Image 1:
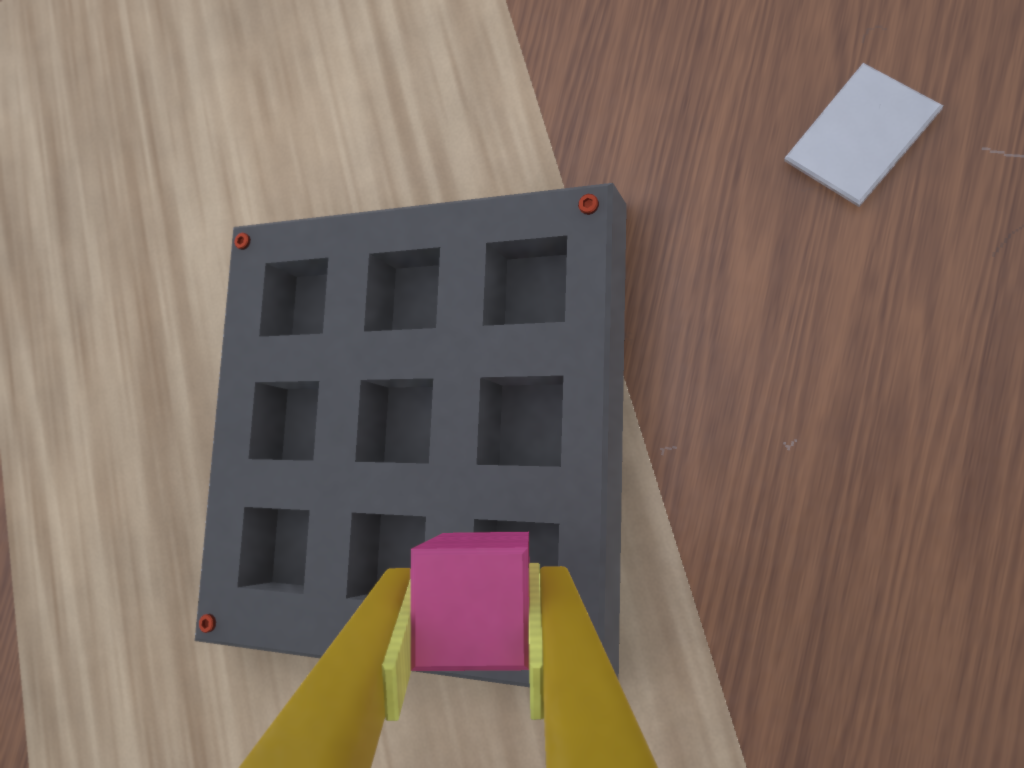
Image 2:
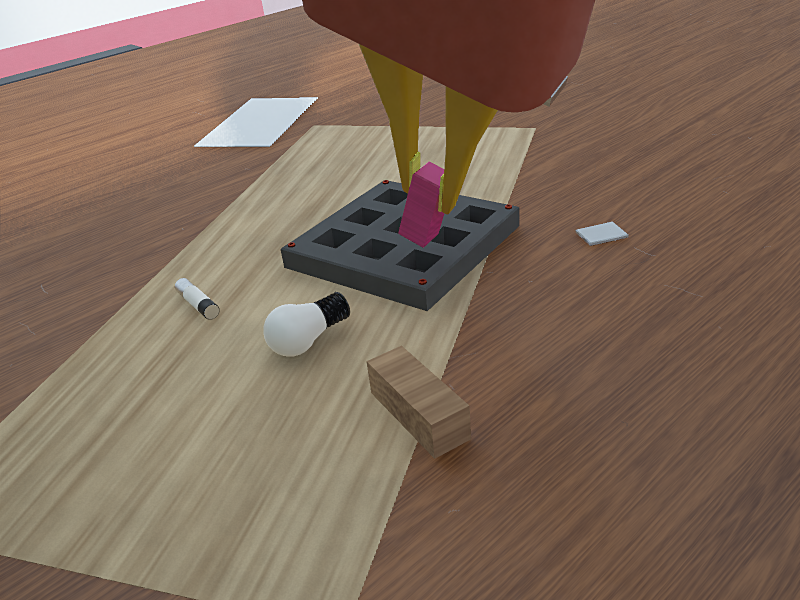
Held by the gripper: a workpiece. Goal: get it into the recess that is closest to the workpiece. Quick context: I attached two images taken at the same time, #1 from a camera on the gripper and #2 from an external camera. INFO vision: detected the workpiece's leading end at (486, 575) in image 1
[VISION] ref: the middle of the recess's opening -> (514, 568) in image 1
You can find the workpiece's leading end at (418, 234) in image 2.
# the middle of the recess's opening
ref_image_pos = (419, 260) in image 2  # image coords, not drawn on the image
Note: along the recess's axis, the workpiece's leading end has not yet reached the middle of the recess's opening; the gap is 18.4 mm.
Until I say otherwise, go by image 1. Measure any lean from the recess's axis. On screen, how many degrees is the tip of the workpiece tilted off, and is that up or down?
5°, up
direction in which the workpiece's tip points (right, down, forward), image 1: [0.03, 0.14, 0.99]
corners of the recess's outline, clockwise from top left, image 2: (395, 264), (414, 249), (443, 256), (424, 272)
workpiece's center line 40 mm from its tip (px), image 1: (471, 604)
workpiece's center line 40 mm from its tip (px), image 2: (432, 181)
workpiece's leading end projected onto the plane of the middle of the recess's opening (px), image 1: (517, 568)
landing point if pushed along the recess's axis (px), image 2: (420, 261)
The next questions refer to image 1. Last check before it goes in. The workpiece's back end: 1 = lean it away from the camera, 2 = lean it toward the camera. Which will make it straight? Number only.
1
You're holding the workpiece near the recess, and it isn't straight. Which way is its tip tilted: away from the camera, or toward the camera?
away
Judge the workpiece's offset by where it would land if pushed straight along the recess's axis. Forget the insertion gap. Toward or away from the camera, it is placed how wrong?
Too much toward the camera
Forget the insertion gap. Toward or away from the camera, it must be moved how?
Away from the camera
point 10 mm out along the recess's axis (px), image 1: (497, 571)
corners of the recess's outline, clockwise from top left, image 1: (474, 519), (559, 523), (556, 620), (470, 611)
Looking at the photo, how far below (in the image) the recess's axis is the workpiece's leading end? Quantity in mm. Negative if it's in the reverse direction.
0.4
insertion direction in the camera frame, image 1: [0.37, 0.15, 0.92]
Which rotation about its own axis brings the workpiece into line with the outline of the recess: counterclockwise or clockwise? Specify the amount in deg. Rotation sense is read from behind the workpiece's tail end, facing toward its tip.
clockwise, 3°
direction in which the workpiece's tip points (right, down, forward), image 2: [-0.19, 0.70, 0.69]
